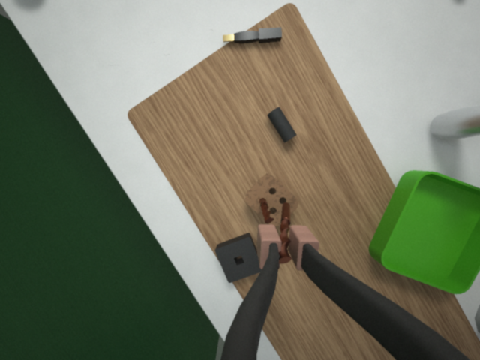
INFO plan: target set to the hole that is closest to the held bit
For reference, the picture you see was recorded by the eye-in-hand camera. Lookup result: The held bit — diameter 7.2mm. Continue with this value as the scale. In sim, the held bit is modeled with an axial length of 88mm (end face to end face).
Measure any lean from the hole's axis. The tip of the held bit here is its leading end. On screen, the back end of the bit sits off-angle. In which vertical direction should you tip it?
Up
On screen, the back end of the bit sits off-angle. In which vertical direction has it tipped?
Down
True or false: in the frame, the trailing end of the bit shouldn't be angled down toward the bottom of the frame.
True
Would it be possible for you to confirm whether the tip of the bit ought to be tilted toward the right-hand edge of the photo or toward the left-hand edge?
It ought to be tilted toward the left-hand edge.
